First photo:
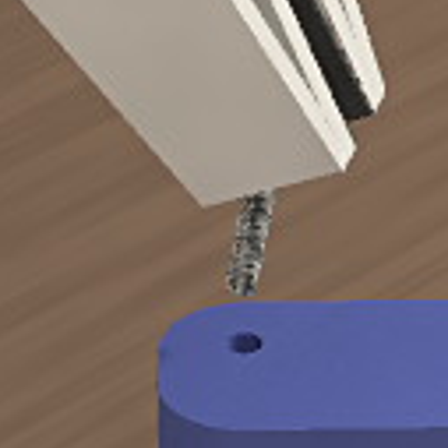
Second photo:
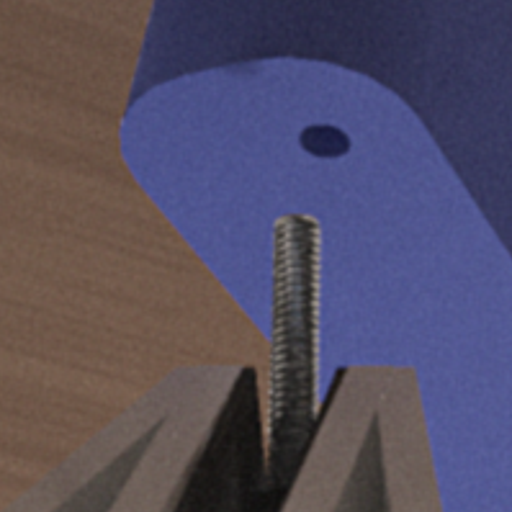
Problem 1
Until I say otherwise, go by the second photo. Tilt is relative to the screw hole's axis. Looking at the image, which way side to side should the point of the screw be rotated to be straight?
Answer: Right
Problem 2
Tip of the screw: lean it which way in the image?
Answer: Right
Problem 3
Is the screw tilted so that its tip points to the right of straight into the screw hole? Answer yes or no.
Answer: no
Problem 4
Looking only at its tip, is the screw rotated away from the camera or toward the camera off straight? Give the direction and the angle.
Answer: Toward the camera, 7°
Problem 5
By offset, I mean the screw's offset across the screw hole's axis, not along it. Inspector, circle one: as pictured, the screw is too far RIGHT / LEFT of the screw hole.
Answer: Left
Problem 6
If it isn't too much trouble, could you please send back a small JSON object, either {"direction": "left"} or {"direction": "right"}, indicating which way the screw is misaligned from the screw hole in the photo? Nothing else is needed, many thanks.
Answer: {"direction": "left"}
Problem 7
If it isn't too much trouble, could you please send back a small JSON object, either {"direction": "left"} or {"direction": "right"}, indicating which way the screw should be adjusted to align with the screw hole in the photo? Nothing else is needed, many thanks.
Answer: {"direction": "right"}
